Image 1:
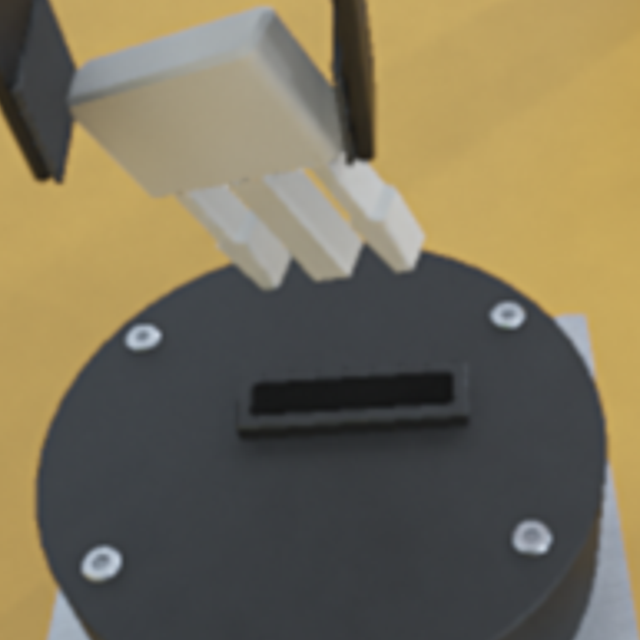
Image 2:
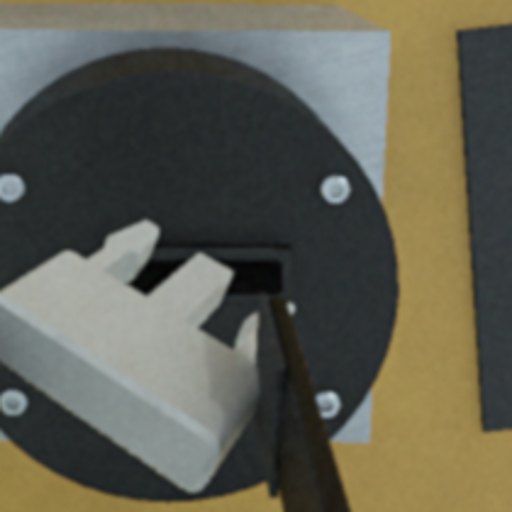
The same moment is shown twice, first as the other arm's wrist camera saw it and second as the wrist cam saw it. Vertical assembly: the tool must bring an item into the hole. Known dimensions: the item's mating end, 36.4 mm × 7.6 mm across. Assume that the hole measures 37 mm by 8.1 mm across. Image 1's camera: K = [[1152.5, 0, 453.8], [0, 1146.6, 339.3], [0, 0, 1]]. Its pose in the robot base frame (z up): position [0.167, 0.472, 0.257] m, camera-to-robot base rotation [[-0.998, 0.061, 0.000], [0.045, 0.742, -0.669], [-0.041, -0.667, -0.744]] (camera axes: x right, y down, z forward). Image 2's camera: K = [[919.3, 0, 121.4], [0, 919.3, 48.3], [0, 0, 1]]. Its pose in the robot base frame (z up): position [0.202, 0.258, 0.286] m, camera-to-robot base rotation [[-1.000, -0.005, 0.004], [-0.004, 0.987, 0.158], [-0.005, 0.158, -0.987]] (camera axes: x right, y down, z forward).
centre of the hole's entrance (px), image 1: [352, 393]
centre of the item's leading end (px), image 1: [340, 262]
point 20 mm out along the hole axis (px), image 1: [339, 318]
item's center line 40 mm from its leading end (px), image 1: [193, 95]
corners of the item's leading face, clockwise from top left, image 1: [276, 256], [425, 234], [412, 269], [262, 289]
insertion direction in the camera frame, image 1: [0.04, 0.67, 0.74]
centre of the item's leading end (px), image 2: [210, 277]
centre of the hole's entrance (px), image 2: [197, 277]
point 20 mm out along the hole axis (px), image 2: [205, 318]
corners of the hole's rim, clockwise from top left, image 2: [113, 259], [283, 260], [282, 295], [112, 294]
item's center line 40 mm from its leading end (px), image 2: [113, 368]
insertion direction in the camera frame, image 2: [0.00, -0.16, 0.99]
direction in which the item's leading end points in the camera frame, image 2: [0.45, -0.12, 0.88]
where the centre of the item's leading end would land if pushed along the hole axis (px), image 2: [200, 234]
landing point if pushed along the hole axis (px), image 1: [355, 352]
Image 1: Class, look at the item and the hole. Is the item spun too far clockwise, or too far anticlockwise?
clockwise
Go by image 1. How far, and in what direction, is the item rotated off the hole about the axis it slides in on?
21 degrees clockwise
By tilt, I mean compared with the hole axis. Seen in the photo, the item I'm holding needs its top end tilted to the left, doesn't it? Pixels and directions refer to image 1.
No
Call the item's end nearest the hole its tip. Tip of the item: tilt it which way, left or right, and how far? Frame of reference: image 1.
26° to the left
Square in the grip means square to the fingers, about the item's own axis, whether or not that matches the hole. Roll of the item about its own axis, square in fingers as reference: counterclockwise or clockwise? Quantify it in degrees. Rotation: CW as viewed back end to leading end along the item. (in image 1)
clockwise, 21°
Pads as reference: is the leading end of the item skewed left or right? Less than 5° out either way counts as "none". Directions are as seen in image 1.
right
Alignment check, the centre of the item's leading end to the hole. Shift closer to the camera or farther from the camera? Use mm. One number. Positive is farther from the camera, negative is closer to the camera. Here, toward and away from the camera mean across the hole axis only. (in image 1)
-9.7
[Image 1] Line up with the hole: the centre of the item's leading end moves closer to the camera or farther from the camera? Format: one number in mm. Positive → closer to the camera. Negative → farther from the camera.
9.7
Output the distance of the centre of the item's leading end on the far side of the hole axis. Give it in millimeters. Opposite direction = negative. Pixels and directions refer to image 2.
-9.6
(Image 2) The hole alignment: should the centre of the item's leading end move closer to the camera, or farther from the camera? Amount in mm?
farther, 9.6 mm
